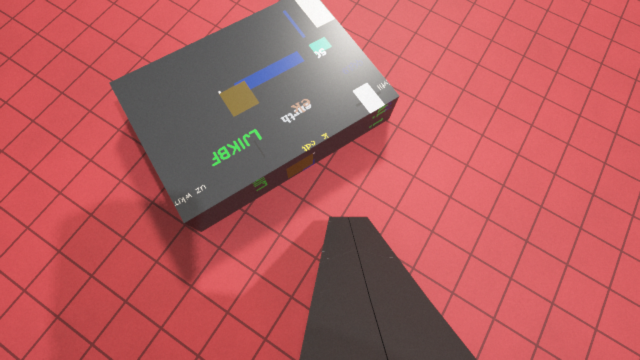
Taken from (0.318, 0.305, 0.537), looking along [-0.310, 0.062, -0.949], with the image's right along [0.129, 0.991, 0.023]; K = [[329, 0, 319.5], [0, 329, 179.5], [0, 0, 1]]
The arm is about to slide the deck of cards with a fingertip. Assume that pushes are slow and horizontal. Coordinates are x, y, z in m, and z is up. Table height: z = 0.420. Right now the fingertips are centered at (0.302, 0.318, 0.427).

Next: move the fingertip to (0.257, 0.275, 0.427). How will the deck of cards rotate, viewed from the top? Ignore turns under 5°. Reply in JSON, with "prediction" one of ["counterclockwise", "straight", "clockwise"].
{"prediction": "clockwise"}
